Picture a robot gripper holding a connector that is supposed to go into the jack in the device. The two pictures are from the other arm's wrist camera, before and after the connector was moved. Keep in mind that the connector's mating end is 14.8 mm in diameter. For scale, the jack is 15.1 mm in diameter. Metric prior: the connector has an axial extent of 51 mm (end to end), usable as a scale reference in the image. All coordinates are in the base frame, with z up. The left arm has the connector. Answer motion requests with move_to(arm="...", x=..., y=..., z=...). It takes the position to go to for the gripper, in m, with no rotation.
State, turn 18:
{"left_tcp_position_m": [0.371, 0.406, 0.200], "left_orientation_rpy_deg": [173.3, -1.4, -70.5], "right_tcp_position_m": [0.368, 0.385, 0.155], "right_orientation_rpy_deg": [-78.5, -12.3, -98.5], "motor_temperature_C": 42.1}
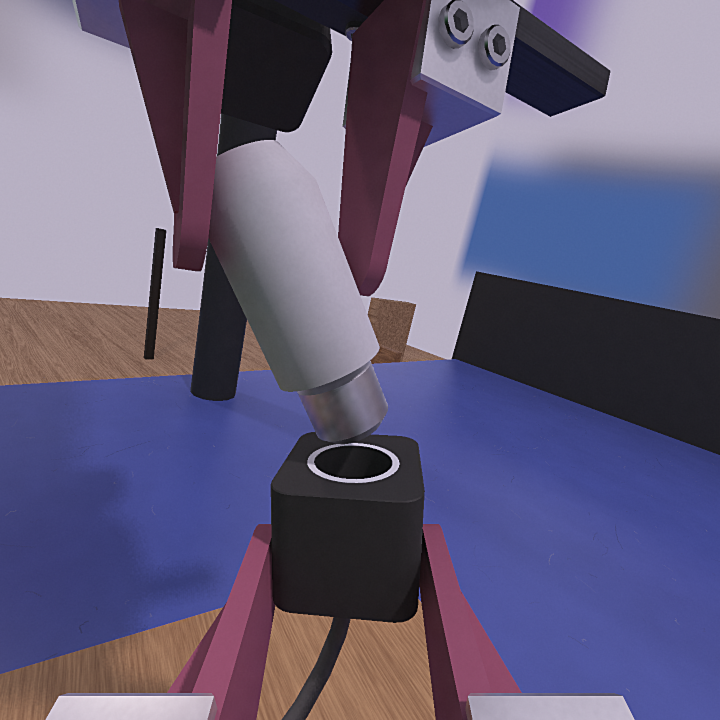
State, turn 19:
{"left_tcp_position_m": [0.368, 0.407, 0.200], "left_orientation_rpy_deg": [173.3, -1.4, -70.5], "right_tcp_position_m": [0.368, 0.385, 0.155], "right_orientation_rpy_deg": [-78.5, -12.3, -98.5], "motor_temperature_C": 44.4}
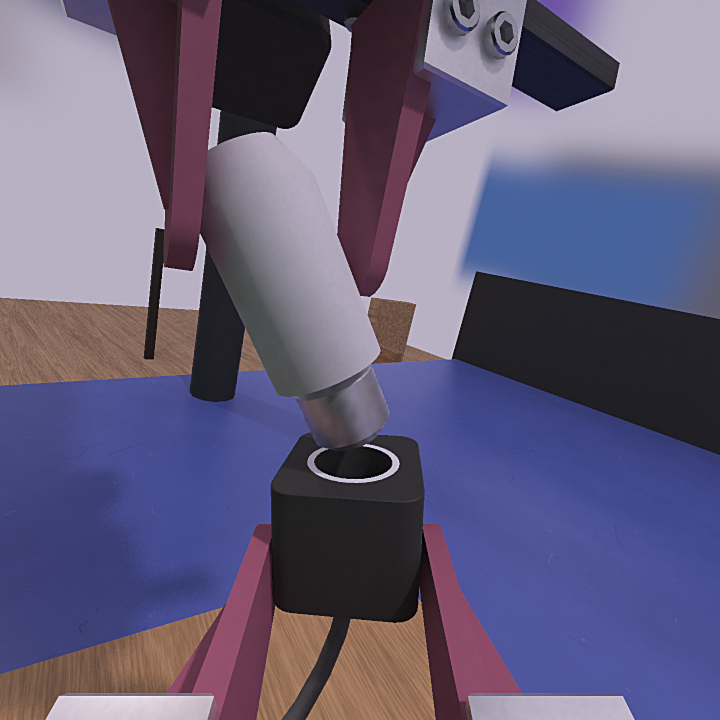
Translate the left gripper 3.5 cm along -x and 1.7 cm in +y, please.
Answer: move_to(arm="left", x=0.333, y=0.424, z=0.200)
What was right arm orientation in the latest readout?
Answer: [-78.5, -12.3, -98.5]
